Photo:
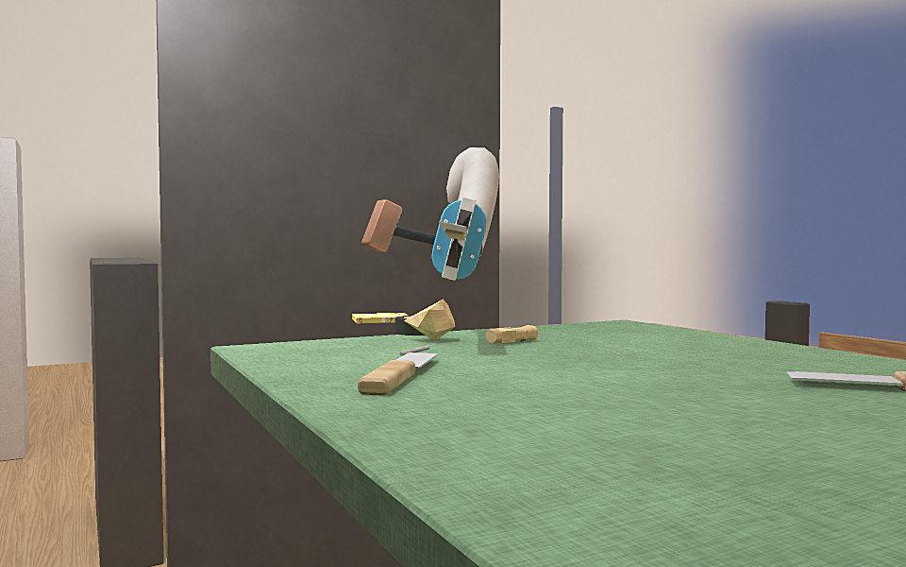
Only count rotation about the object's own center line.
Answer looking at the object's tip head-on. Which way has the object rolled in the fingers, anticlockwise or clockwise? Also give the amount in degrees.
anticlockwise, 3.2°

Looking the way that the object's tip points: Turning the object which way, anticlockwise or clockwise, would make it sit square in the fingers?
anticlockwise

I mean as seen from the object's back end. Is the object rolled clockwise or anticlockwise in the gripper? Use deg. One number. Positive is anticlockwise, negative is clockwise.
-3.2
